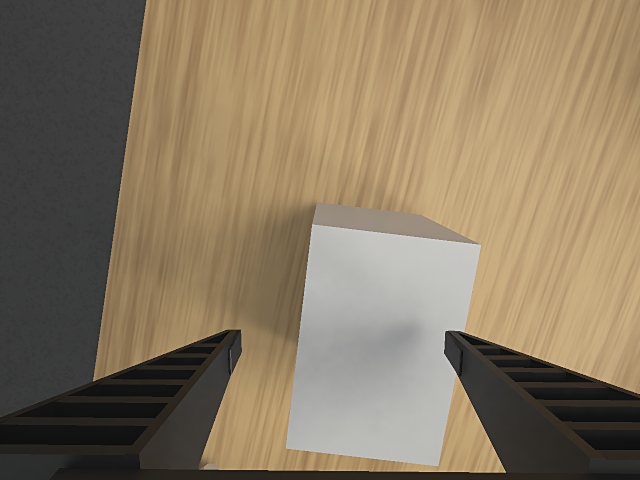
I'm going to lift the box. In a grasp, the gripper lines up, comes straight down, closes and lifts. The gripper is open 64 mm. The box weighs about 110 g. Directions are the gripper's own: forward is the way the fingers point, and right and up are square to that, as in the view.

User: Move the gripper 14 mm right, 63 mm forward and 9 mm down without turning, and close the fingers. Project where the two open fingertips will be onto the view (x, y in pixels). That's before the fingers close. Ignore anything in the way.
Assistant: (297, 302) and (433, 302)

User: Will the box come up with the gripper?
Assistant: Yes.

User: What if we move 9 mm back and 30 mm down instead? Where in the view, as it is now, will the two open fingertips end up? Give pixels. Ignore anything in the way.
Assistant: (238, 445) and (448, 447)

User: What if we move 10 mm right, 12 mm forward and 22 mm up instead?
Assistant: (275, 265) and (467, 266)

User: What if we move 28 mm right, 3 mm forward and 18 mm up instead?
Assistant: (331, 285) and (535, 286)

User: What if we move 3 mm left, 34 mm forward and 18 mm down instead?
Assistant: (253, 346) and (411, 347)

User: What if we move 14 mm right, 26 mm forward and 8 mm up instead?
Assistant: (291, 292) and (462, 293)

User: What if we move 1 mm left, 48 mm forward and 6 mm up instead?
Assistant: (260, 279) and (409, 280)

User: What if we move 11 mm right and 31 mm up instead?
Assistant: (274, 244) and (487, 245)
